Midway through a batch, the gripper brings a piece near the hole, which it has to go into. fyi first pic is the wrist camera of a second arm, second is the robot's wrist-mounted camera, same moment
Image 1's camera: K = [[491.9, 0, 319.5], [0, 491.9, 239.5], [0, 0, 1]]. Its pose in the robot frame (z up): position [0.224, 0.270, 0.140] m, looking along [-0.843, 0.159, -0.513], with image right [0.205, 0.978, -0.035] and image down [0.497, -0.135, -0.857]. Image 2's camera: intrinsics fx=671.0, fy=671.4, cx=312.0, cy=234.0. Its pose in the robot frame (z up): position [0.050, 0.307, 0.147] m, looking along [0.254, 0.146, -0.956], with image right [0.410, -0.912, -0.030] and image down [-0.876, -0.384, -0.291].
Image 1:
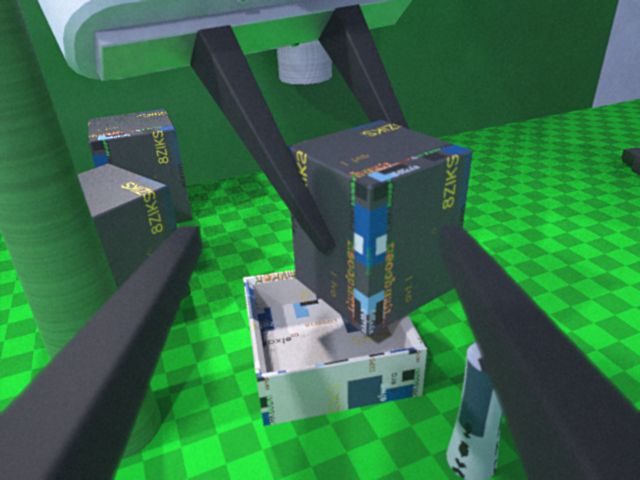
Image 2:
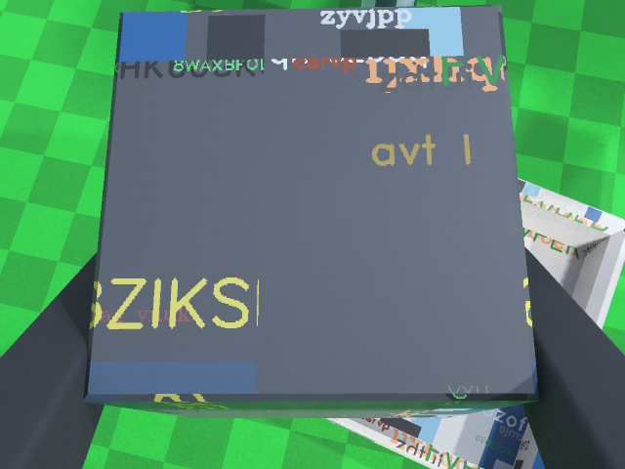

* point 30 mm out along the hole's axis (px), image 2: [476, 256]
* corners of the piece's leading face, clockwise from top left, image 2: [209, 188], [429, 185], [442, 414], [199, 414]
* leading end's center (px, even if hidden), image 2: [319, 294]
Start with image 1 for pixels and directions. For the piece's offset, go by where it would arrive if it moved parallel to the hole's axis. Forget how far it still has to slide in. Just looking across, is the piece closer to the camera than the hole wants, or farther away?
farther away
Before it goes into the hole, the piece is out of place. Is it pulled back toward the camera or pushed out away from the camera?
Pushed out
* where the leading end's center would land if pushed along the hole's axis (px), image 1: [373, 286]
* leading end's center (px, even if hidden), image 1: [373, 284]
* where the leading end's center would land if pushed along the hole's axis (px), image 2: [319, 295]
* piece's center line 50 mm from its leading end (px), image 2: [310, 206]
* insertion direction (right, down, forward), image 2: [0.03, 0.29, 0.96]
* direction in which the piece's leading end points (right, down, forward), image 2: [0.03, 0.29, 0.96]
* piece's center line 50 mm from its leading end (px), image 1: [376, 166]
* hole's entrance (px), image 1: [325, 308]
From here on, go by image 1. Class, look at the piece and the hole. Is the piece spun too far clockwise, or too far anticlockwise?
anticlockwise
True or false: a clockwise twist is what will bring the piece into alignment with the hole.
True
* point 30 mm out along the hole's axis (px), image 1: [322, 240]
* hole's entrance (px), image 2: [443, 298]
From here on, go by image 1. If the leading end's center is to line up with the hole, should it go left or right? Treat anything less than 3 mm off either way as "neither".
left
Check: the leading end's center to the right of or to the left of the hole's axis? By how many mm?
right, 18.4 mm
